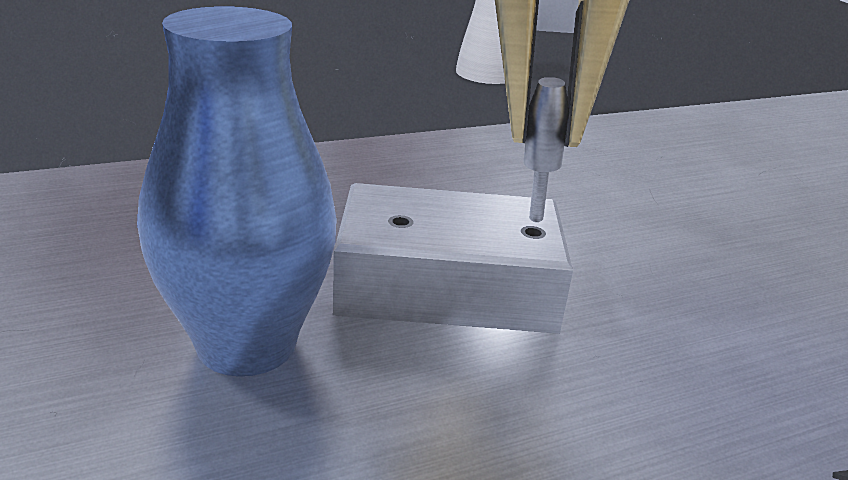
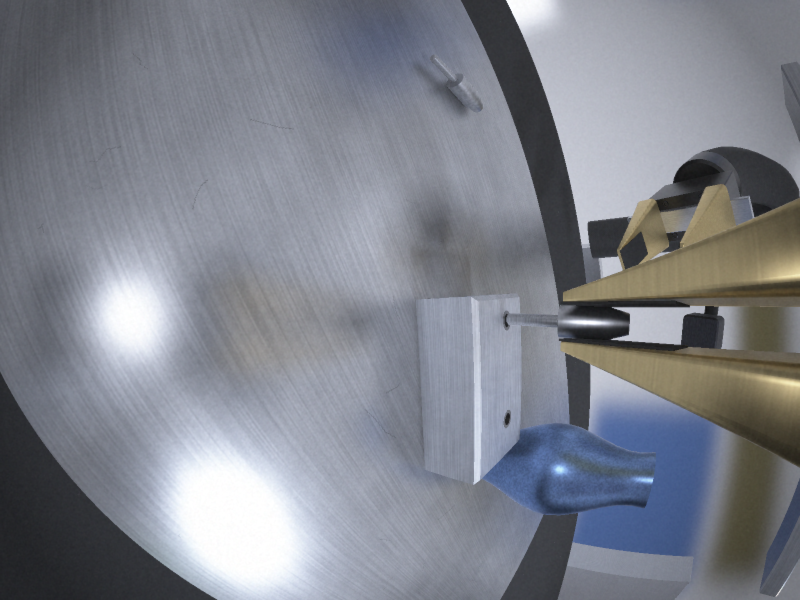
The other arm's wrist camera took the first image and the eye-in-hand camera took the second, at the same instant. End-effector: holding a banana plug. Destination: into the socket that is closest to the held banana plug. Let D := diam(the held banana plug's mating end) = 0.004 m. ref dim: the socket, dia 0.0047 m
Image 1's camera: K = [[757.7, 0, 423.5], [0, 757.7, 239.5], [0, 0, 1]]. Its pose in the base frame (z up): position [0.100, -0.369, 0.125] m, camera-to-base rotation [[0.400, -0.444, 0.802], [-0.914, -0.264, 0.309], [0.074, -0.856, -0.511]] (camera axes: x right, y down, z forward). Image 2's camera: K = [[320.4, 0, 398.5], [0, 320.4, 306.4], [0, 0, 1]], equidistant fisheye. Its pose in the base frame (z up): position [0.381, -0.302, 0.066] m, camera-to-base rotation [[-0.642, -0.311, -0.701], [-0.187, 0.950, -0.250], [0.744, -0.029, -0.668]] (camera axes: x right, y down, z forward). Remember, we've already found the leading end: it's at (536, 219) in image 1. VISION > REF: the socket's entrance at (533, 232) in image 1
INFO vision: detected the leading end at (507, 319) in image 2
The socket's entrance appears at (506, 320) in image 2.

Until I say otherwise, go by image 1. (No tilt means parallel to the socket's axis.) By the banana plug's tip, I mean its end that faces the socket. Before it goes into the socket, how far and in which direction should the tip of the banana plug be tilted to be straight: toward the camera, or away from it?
4° toward the camera
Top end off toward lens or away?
toward
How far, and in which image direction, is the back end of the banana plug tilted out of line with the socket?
3° to the left
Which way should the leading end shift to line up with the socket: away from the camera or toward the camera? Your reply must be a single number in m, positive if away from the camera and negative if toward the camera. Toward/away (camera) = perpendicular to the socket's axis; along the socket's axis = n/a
-0.0039
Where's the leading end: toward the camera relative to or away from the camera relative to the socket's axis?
Away
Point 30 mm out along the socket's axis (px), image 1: (550, 131)
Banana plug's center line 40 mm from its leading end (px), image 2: (627, 324)
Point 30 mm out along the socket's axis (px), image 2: (591, 319)
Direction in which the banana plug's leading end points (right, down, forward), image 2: [-0.79, -0.03, 0.61]
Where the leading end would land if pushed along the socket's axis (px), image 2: (502, 319)
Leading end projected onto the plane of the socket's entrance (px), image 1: (535, 225)
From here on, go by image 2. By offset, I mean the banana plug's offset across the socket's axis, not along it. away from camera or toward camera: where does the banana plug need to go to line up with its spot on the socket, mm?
away from camera, 3.8 mm
